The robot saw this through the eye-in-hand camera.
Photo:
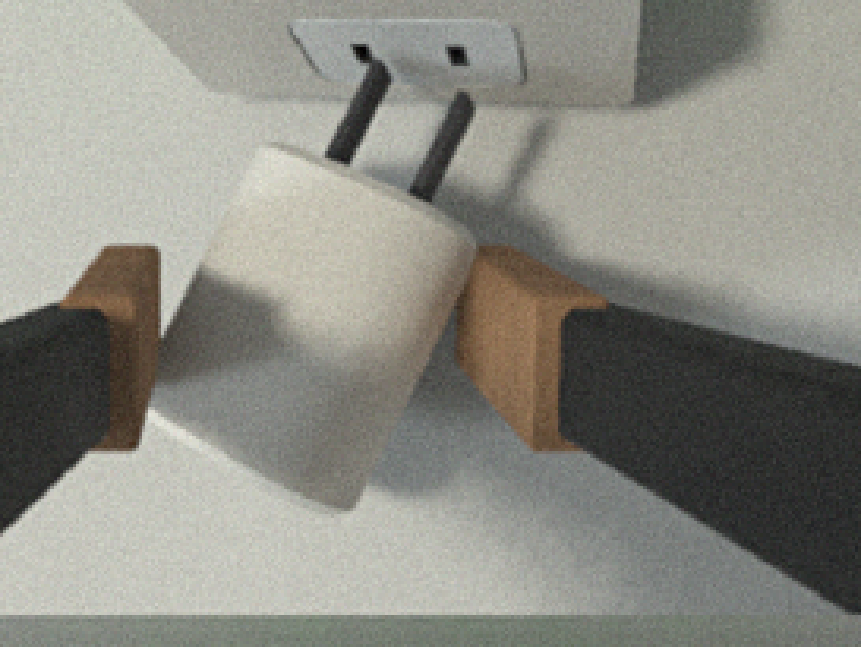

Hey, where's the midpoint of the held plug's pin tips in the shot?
(425, 82)
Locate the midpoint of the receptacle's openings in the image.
(409, 55)
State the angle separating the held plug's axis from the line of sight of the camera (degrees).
75.9°
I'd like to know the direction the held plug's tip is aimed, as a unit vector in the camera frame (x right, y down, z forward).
[0.45, -0.89, 0.07]
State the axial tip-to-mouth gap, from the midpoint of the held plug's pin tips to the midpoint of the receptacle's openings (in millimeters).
3.4 mm
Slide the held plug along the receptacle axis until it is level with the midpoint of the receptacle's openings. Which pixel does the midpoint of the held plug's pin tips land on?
(428, 58)
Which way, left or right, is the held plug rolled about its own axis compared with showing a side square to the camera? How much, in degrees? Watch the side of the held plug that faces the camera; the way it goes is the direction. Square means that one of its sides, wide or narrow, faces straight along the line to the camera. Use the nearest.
left, 19.8°
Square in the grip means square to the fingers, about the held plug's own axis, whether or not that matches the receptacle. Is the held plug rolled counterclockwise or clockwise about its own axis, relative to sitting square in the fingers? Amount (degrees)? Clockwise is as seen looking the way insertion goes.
counterclockwise, 24.5°
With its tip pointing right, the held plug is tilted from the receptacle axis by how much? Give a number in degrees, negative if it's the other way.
19.6
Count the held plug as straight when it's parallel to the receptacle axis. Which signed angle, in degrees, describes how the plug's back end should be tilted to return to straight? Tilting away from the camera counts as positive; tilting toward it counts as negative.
-5.3°
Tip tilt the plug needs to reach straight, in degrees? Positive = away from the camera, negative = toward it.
+5.3°
